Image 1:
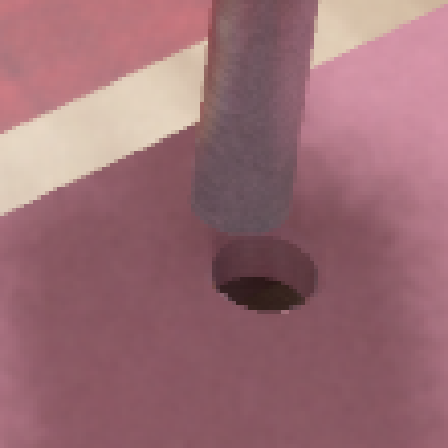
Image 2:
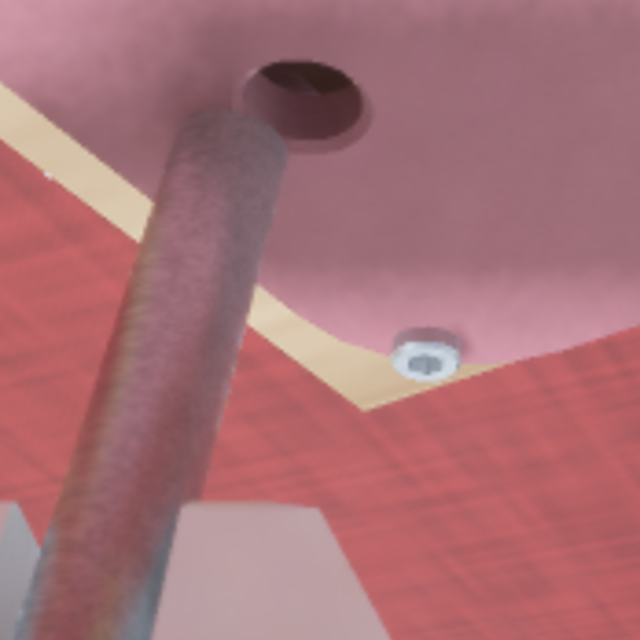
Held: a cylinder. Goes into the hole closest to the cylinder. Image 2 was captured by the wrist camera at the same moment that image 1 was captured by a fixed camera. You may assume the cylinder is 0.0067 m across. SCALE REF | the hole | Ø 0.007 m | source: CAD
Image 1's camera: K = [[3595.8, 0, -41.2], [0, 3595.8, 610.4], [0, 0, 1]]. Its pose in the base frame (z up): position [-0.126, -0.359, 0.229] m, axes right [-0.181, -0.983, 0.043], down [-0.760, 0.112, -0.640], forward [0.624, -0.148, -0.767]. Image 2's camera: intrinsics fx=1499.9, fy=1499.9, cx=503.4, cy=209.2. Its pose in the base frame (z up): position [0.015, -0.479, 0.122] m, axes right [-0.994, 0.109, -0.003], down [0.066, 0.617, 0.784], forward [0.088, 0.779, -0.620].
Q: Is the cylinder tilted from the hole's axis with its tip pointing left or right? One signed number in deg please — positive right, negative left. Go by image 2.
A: 6
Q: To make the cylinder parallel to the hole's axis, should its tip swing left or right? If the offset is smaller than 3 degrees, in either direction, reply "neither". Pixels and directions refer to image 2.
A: Left
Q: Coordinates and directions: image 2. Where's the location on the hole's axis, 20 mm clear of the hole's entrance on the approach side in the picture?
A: (268, 406)
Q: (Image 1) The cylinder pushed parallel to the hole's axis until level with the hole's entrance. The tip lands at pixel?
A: (237, 223)
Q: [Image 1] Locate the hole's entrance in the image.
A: (265, 266)
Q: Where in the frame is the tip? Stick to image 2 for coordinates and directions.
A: (232, 147)
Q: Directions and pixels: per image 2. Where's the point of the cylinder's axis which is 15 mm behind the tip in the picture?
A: (169, 363)
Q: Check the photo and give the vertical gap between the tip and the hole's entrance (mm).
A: 1.8
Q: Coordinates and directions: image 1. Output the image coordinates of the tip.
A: (240, 203)
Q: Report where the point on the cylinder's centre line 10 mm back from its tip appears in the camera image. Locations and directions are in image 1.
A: (255, 78)
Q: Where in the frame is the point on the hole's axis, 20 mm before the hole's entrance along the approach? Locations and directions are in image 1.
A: (300, 33)
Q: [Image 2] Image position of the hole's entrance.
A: (302, 109)
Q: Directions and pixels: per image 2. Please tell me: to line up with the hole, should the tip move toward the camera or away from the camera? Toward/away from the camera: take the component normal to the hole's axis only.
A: Toward
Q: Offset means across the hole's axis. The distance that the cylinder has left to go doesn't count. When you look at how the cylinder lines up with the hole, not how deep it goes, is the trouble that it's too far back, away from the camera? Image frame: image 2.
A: Yes
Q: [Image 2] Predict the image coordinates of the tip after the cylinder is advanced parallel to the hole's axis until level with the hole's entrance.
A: (235, 124)
